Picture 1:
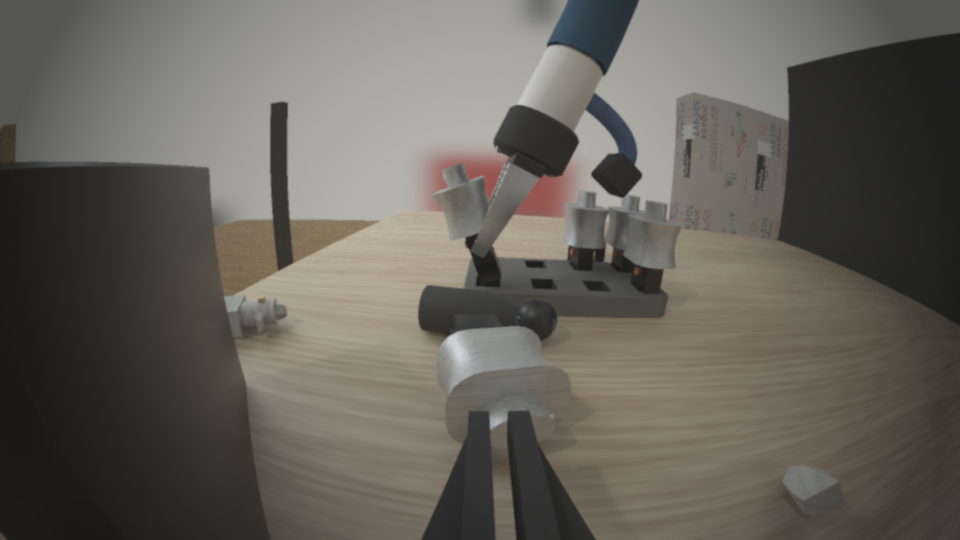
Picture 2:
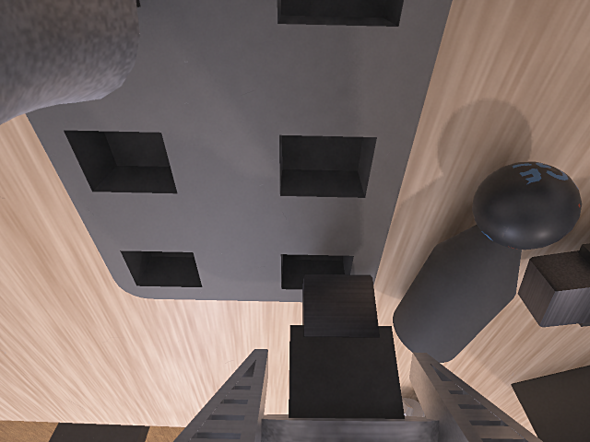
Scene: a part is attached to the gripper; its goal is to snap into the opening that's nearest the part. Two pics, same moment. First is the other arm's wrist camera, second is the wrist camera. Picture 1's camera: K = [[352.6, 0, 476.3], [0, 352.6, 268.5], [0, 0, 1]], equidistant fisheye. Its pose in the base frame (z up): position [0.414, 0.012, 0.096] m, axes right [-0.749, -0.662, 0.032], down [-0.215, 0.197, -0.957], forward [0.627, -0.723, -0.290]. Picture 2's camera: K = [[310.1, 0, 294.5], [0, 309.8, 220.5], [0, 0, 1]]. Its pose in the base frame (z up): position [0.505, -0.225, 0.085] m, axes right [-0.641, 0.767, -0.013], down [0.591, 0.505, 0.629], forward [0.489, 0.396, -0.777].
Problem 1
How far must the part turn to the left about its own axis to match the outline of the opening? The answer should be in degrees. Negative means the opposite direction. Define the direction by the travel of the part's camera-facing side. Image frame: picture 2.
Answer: 0

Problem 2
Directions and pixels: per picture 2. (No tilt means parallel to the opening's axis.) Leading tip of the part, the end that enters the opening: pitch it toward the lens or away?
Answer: Away

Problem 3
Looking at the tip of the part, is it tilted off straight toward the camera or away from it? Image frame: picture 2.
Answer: Toward

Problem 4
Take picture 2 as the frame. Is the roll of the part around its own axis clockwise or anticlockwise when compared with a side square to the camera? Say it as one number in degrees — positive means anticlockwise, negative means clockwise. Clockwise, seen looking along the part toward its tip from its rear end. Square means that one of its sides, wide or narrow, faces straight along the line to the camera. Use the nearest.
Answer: -8

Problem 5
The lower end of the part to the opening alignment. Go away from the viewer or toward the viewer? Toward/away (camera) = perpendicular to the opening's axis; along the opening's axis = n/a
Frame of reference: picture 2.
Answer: away

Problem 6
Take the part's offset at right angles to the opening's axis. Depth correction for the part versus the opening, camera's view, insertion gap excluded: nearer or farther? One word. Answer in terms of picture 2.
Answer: farther

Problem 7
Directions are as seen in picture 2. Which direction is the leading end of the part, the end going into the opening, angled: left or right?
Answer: right

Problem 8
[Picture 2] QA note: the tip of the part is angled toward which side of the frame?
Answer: Right
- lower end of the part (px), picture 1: [491, 276]
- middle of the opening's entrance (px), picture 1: [488, 281]
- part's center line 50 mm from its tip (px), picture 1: [467, 207]
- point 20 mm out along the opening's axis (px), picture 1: [489, 253]
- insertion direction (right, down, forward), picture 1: [-0.03, 0.96, 0.29]
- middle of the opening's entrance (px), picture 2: [315, 273]
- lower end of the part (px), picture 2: [335, 282]
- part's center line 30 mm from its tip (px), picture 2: [341, 391]
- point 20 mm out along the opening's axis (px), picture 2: [318, 327]
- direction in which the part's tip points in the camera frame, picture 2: [0.01, -0.87, 0.50]
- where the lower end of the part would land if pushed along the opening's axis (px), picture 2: [333, 269]
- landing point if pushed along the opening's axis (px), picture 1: [491, 284]

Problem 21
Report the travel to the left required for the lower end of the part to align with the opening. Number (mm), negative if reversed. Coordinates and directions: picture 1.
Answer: +2
